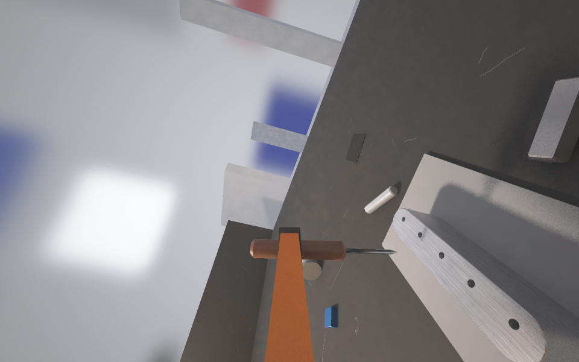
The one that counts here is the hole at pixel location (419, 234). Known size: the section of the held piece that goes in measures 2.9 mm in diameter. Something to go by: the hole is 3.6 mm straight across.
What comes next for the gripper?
Tilt the held piece's back end 11 deg up in the image and 9 deg closer to the camera, pivoting on its leading end. Move the held piece 13.2 mm up in the image and 2.4 mm closer to the camera. Then push it straight in.
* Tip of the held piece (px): [397, 252]
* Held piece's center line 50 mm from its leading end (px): [315, 249]
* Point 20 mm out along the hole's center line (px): [390, 227]
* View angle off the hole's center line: 52 deg
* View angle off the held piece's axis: 65 deg
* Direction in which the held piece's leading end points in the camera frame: [1.00, 0.02, -0.01]
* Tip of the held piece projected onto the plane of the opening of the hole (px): [414, 255]
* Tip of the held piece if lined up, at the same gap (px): [403, 230]
